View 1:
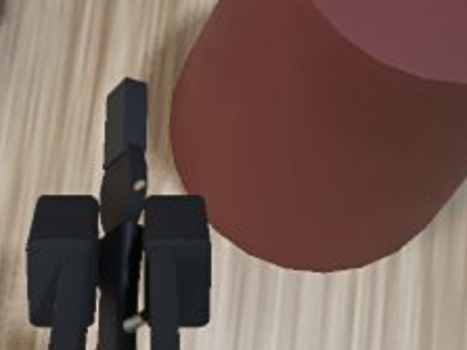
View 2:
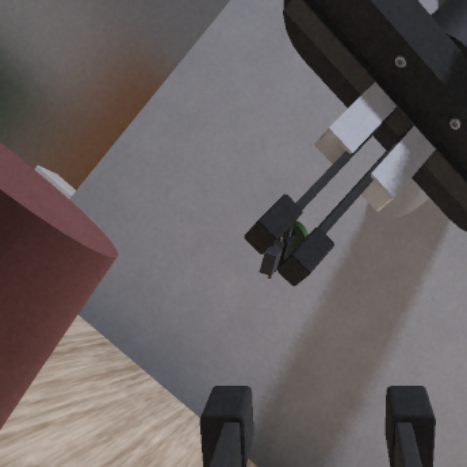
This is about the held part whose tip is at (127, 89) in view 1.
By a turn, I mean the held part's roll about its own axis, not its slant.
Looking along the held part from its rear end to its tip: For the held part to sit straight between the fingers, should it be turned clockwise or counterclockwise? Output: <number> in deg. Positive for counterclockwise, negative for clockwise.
28
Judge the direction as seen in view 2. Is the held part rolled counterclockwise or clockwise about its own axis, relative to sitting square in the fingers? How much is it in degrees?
Counterclockwise, 28 degrees
